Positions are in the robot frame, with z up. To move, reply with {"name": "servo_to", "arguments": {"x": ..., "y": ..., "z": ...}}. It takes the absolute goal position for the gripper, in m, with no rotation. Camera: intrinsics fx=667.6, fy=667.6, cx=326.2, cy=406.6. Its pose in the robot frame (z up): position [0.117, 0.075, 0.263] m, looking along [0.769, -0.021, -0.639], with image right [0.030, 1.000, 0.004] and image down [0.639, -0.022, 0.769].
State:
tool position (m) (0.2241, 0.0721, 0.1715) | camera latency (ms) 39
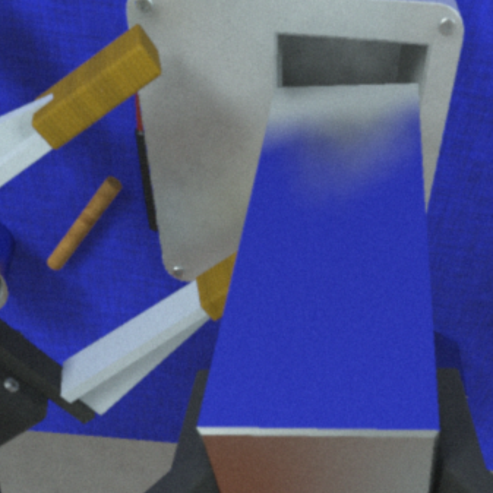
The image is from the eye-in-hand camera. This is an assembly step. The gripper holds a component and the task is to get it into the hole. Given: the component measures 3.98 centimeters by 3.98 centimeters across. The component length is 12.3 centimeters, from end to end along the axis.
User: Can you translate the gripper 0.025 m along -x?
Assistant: {"name": "servo_to", "arguments": {"x": 0.1991, "y": 0.0721, "z": 0.1715}}
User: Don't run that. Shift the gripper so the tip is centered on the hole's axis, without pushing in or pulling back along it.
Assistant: {"name": "servo_to", "arguments": {"x": 0.2208, "y": 0.0719, "z": 0.1715}}
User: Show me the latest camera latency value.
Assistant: 39 ms
